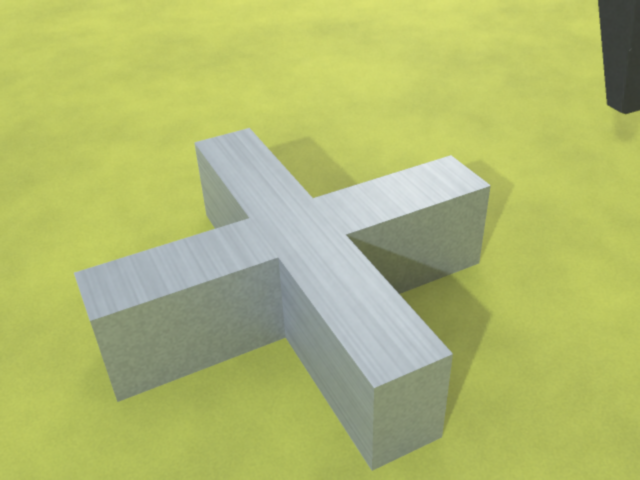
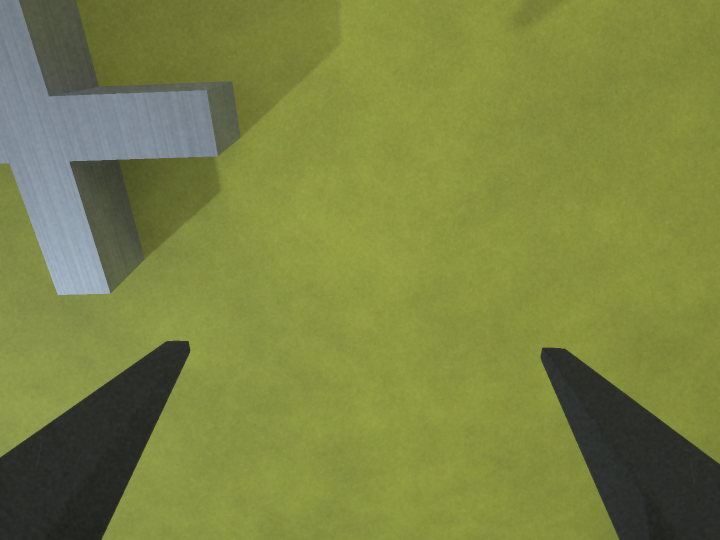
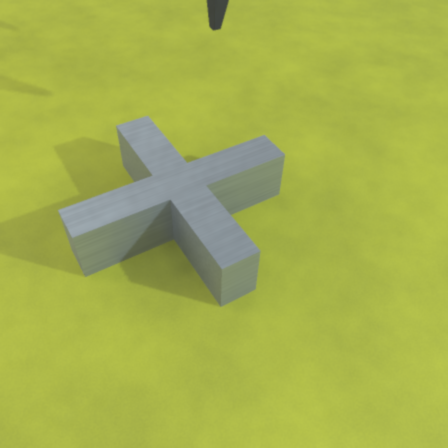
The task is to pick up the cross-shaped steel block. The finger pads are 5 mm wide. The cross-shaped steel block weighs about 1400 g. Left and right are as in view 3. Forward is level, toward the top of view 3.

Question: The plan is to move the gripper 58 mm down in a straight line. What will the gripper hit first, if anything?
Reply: Nothing
